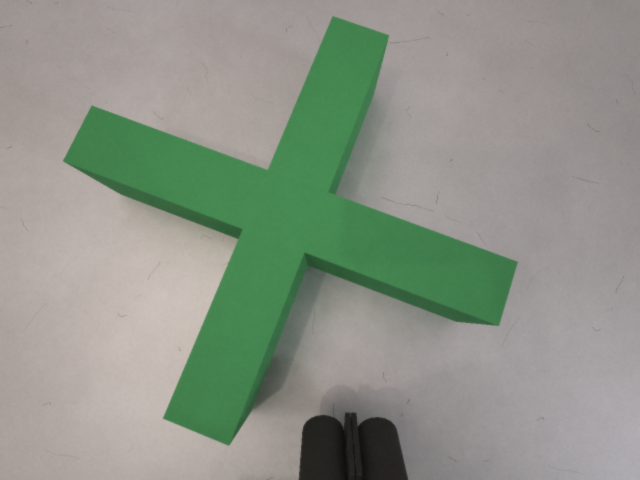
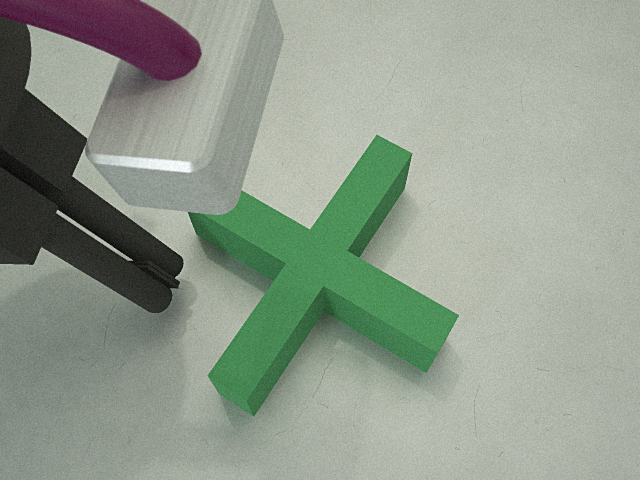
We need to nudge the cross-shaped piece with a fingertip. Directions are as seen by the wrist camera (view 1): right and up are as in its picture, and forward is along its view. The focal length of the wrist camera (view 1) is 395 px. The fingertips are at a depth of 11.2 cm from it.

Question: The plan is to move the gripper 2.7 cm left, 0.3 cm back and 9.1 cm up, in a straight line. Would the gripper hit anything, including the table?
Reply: Yes

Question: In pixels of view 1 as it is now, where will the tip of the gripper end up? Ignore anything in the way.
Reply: [251, 107]
